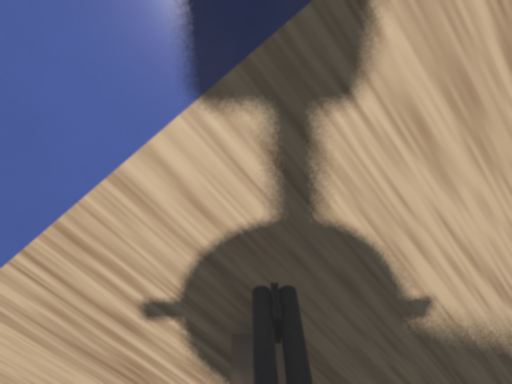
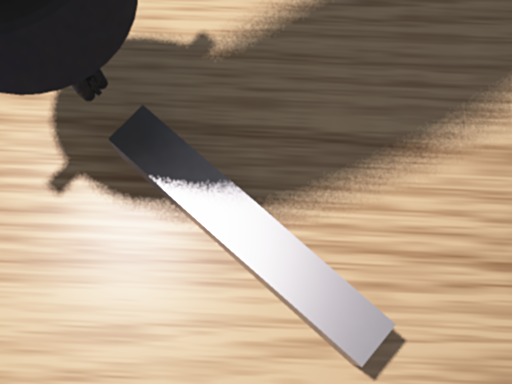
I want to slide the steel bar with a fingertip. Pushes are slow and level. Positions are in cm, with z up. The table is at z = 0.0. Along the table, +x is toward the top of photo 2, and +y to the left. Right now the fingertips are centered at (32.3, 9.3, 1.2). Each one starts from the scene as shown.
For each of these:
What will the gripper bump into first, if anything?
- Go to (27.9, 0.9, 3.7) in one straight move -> The steel bar
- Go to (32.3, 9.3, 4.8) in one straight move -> Nothing
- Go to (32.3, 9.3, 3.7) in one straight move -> Nothing
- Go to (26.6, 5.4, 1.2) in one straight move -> The steel bar
